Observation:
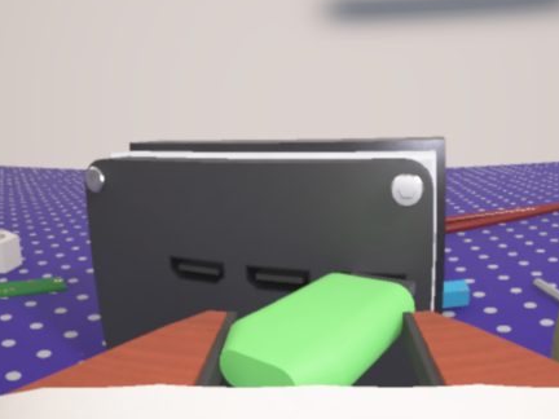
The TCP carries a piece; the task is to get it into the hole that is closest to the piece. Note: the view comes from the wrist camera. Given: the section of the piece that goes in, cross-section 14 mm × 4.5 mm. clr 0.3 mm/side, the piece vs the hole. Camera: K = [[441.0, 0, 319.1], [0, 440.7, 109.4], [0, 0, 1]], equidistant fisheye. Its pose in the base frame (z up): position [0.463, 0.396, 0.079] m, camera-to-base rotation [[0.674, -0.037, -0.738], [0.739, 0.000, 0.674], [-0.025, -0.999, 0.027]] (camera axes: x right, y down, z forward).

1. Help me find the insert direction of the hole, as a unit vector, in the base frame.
[-0.55, 0.84, 0.00]
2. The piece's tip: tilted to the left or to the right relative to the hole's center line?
right
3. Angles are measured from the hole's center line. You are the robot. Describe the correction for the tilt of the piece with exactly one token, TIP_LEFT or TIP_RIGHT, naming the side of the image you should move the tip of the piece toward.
TIP_LEFT
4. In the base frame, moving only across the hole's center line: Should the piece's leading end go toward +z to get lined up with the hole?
no
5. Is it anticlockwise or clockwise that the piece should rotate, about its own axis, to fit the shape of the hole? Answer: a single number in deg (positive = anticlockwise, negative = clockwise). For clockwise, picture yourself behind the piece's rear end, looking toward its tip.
2
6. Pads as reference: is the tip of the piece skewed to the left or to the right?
right
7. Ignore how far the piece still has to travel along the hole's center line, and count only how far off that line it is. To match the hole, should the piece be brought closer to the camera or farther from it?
Farther
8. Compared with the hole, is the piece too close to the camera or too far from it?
Too close
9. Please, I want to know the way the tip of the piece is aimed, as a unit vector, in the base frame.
[-0.29, 0.96, -0.03]
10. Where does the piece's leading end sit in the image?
(383, 286)
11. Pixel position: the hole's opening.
(370, 285)
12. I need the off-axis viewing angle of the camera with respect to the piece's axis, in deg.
30
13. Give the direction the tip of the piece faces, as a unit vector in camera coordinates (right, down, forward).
[0.51, 0.04, 0.86]
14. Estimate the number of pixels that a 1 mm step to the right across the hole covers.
4.6
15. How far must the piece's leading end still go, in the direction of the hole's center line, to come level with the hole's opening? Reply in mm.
2 mm
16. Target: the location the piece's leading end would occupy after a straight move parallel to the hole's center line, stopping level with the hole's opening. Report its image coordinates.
(384, 283)
